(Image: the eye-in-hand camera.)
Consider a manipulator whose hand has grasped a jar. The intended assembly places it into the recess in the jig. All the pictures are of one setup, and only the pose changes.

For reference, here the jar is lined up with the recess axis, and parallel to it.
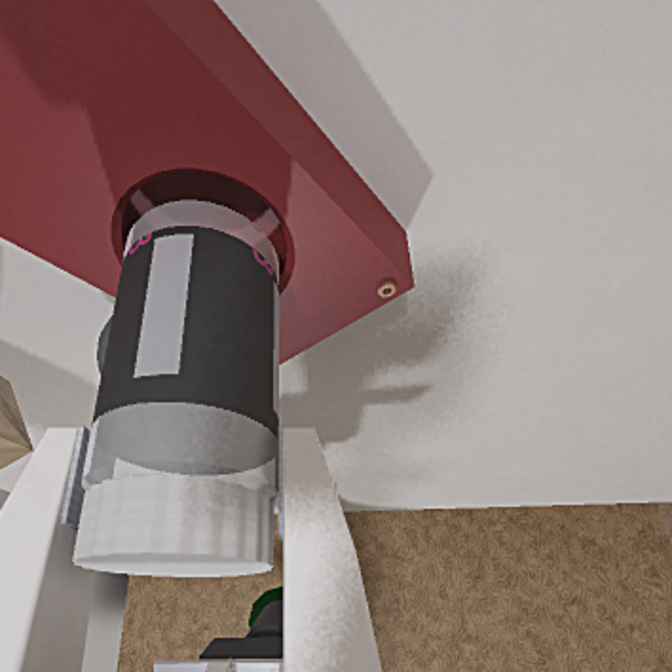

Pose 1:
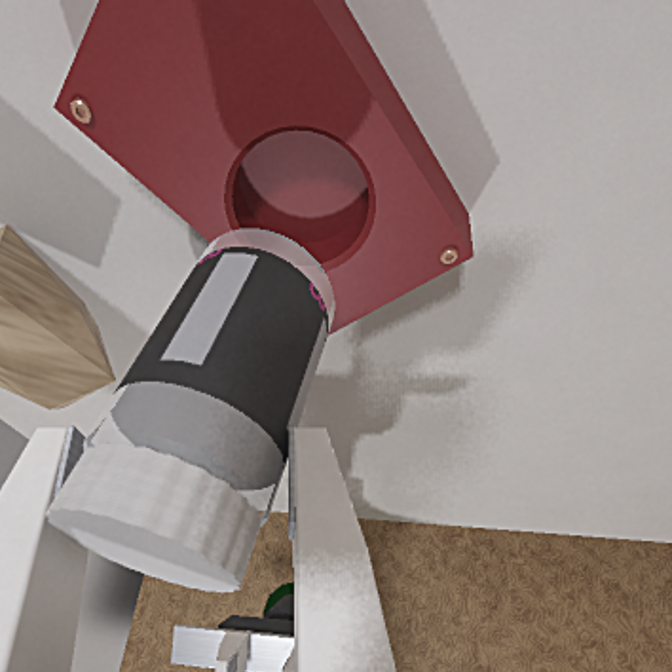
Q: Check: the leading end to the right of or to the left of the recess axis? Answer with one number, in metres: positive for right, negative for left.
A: -0.0048
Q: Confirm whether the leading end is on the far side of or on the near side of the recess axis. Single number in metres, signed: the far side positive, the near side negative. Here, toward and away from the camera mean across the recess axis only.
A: 0.0011
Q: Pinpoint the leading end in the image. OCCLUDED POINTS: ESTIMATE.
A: (267, 294)
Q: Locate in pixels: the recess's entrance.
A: (299, 212)
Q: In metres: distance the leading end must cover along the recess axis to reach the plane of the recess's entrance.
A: 0.0337 m

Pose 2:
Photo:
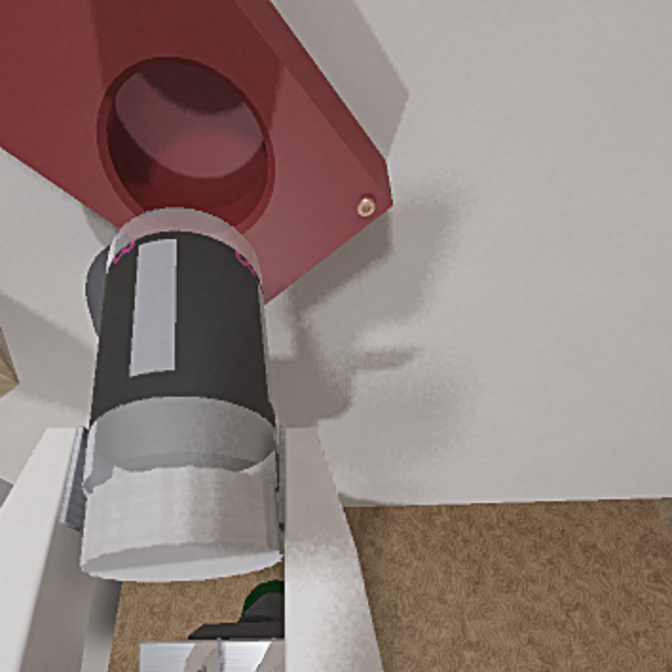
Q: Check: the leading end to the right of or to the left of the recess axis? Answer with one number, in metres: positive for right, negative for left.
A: 0.0036
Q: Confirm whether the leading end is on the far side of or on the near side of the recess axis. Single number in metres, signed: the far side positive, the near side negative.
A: 0.0094
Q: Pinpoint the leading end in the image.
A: (187, 272)
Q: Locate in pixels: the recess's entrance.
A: (189, 168)
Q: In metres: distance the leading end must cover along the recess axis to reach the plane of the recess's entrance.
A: 0.0263 m

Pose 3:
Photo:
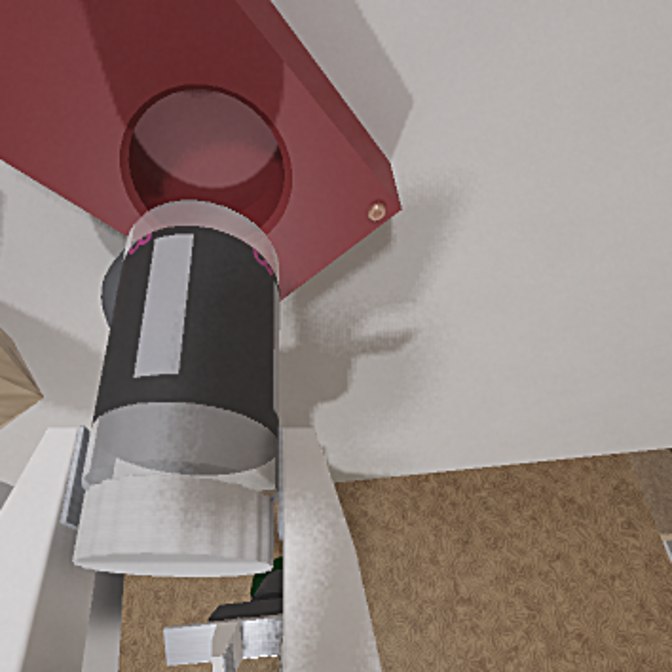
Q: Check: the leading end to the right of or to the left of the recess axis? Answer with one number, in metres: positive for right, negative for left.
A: -0.0012
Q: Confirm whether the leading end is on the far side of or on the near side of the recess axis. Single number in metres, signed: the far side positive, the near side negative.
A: 0.0023
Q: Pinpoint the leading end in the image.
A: (205, 264)
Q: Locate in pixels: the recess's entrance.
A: (209, 184)
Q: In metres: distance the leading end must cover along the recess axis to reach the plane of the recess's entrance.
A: 0.0261 m
